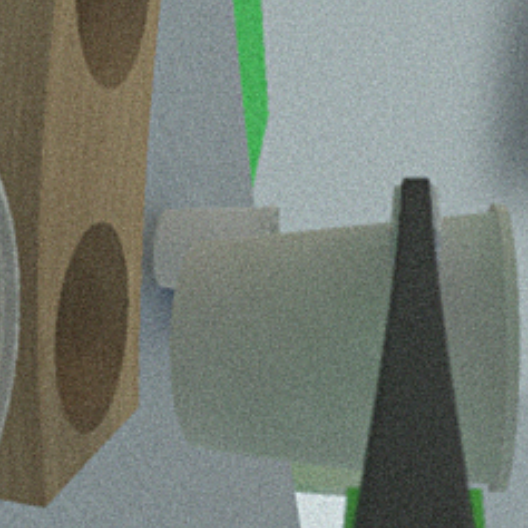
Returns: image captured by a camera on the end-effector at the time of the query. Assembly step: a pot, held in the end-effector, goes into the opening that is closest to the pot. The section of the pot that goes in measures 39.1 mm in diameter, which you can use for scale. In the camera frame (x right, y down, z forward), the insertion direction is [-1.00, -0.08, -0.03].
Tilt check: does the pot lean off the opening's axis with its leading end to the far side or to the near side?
far side

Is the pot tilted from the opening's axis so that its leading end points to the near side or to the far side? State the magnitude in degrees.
far side, 3 degrees

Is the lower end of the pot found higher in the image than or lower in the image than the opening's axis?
lower

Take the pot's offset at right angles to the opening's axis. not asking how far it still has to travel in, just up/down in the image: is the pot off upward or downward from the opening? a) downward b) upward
a

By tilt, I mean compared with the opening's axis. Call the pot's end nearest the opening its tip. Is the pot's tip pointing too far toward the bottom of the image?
Yes

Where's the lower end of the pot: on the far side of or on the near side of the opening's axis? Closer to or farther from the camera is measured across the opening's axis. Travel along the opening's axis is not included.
near side

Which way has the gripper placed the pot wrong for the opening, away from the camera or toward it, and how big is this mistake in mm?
Toward the camera, 3.0 mm.

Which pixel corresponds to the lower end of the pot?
(200, 344)

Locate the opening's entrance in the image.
(96, 328)

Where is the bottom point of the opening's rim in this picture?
(87, 433)

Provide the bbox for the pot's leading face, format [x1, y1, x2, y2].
[169, 241, 224, 447]

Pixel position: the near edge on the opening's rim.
(56, 323)

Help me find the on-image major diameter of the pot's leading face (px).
206 px

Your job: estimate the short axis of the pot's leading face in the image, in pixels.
55 px

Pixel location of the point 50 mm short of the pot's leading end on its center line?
(466, 348)

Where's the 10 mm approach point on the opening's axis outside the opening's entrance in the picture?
(143, 333)

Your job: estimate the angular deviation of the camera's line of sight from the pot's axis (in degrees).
75 degrees

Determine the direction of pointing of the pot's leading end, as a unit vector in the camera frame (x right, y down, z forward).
[-1.00, 0.00, 0.01]

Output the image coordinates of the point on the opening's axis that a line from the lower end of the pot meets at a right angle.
(204, 339)

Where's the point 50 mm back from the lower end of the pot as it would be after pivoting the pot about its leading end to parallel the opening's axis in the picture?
(464, 366)

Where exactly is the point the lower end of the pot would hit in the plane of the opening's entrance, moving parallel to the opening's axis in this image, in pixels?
(90, 332)

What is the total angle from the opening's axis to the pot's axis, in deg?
5 degrees
